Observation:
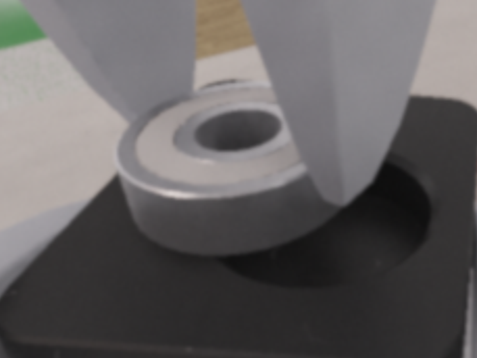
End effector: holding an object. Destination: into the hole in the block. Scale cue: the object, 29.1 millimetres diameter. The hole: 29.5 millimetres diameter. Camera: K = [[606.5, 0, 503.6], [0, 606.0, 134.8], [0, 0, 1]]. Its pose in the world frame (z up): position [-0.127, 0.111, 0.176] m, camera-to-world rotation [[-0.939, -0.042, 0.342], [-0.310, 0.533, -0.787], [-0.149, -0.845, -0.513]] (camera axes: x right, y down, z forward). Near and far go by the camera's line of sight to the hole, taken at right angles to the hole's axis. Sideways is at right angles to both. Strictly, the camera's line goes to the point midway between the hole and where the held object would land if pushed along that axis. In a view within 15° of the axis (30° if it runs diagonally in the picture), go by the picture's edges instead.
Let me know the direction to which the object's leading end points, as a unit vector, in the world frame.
[0.20, 0.06, -0.98]
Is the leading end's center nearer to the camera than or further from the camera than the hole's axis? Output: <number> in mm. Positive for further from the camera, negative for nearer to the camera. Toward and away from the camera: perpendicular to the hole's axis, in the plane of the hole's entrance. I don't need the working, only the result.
6.0
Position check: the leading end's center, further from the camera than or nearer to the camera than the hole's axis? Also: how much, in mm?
6.0 mm further
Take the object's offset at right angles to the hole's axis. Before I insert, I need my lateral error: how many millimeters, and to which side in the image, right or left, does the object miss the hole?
9.7 mm, left
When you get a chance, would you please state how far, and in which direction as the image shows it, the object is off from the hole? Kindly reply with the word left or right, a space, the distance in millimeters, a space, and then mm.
left 9.7 mm
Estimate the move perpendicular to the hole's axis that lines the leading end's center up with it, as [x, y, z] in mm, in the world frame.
[-11.0, -1.3, -2.7]
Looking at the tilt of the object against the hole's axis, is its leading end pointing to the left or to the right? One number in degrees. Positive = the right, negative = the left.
2
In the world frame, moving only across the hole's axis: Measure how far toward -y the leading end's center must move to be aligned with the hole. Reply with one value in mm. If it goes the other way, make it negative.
1.3
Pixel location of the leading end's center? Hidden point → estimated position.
[249, 183]
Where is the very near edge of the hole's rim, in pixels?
[340, 278]
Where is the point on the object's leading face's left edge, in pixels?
[133, 201]
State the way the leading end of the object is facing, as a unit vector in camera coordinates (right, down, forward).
[-0.06, 0.85, 0.53]
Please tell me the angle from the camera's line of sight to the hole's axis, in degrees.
52
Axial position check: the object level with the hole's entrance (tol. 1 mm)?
Yes
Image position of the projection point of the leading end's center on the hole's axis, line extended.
[325, 199]
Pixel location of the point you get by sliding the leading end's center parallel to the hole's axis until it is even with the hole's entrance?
[250, 188]
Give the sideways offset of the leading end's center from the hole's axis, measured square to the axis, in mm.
11.4
